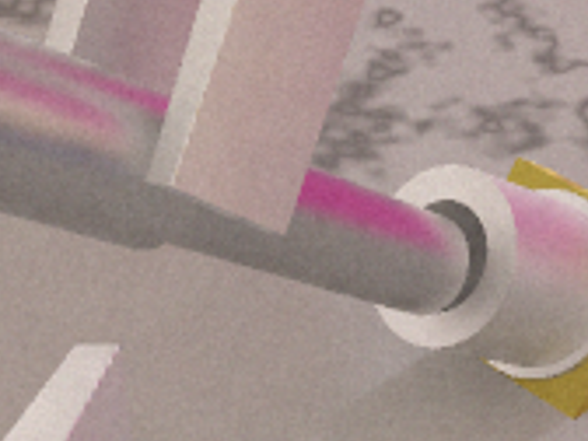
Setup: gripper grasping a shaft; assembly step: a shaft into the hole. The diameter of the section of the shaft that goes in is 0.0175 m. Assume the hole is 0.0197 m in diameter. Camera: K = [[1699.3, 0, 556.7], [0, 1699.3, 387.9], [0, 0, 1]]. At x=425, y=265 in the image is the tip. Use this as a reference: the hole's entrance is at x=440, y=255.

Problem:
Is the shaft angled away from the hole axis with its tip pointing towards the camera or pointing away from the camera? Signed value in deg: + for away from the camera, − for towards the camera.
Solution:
+2
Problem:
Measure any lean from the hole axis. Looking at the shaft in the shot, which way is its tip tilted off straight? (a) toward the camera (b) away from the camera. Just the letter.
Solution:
b
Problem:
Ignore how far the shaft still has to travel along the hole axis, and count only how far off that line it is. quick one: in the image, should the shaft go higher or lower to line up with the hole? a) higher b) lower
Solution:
a
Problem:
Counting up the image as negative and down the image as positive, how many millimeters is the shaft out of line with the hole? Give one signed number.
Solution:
+2.2 mm
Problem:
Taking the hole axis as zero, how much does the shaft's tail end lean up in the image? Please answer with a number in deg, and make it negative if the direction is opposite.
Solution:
+2
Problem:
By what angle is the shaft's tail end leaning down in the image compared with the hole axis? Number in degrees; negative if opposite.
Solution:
-2
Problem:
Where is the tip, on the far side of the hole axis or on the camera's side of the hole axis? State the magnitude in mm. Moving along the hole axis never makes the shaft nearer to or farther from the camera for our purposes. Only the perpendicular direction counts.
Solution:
camera's side, 1.5 mm
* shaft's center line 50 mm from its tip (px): x=224, y=197
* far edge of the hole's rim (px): x=398, y=244
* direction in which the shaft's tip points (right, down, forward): [0.51, 0.13, 0.85]
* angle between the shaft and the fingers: 94°
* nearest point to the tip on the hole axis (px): x=422, y=250
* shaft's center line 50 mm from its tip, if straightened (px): x=214, y=207
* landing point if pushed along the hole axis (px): x=443, y=270
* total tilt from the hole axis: 3°
